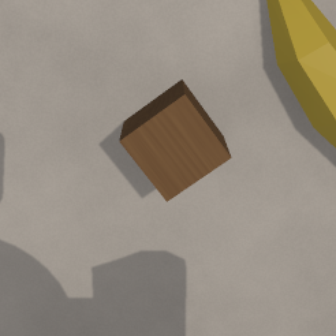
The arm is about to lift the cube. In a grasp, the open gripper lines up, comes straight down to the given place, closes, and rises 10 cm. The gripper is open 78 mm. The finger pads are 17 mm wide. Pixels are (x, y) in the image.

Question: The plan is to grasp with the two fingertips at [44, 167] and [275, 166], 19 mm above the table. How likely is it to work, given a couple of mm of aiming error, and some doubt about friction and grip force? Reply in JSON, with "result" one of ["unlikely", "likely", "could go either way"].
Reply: {"result": "likely"}
